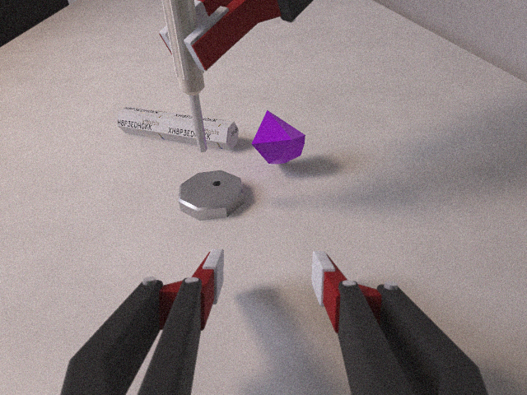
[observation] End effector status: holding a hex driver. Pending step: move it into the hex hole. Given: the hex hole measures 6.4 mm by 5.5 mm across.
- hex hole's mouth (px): (216, 183)
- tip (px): (202, 150)
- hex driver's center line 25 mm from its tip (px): (196, 112)
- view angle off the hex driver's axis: 58°
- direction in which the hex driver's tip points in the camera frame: [0.03, 0.77, 0.64]
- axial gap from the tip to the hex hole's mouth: 32 mm
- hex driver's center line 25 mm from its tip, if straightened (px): (196, 111)
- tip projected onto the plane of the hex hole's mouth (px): (210, 193)
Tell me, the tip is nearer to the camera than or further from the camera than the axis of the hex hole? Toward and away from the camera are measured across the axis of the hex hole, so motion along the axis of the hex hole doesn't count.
nearer
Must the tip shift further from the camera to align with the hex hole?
yes
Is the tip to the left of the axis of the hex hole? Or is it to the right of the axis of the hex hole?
left
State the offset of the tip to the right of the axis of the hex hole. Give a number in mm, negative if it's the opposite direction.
-5
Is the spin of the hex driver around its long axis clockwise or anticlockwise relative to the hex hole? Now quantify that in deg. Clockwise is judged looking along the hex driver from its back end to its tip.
Can't tell exactly from this view: probably between 6° clockwise and 43° anticlockwise. I'd look again from closer, or from another side.
